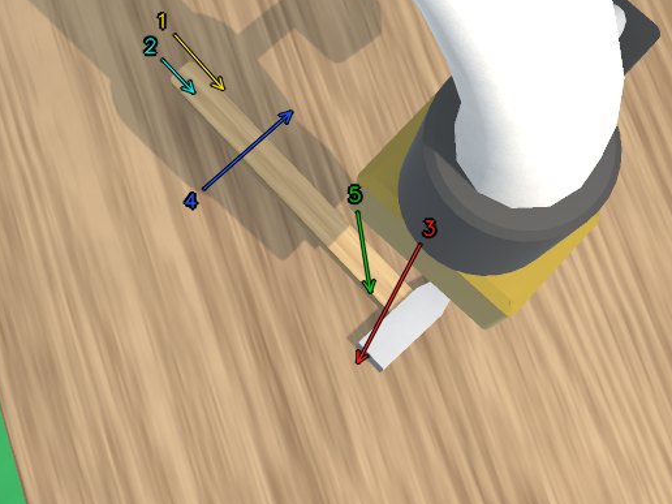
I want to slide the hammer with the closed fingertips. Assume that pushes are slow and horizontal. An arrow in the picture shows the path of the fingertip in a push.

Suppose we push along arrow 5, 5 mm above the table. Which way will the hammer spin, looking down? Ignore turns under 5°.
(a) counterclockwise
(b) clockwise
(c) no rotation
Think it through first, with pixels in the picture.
The push goes from (357, 212) to (370, 291).
In the picture, it goes mostly down.
The center of mass is at (392, 301).
The push's line passes left of the center of mass.
Pushing down, left of the center of mass, turns it counterclockwise.
Answer: a
